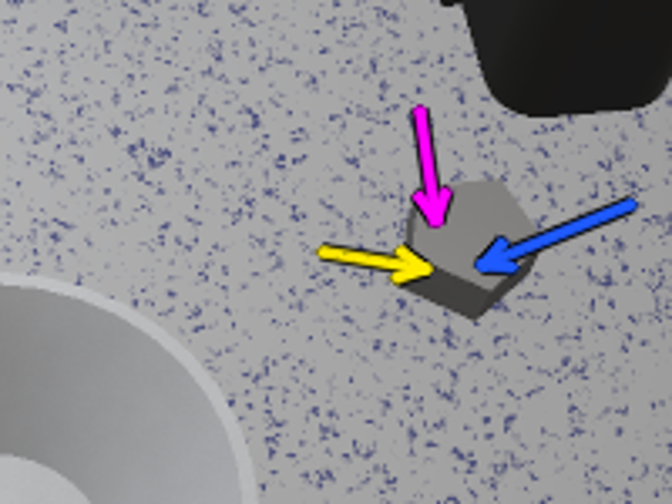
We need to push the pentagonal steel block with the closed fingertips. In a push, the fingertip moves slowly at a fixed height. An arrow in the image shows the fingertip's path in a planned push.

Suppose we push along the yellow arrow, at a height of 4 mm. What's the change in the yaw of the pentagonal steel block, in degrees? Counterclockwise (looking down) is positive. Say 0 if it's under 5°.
20
